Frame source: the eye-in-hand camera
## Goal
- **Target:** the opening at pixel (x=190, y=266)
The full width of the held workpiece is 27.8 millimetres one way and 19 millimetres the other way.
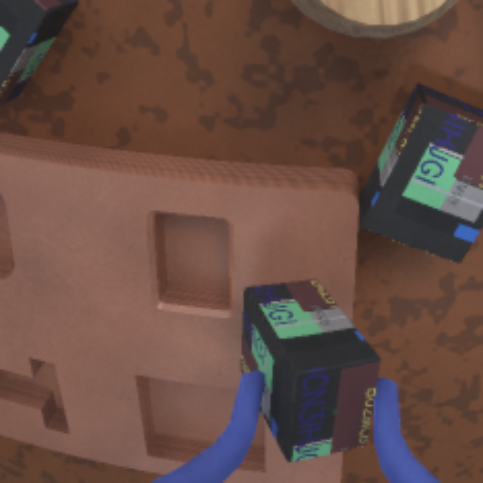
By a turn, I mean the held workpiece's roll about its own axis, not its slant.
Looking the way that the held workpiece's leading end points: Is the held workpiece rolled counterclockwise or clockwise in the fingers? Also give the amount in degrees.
3 deg clockwise
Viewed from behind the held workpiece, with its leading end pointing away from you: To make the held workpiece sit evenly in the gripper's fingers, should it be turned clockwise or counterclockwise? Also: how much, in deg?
3 deg counterclockwise
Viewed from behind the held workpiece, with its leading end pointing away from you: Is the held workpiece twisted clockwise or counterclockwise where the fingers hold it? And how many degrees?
3 deg clockwise
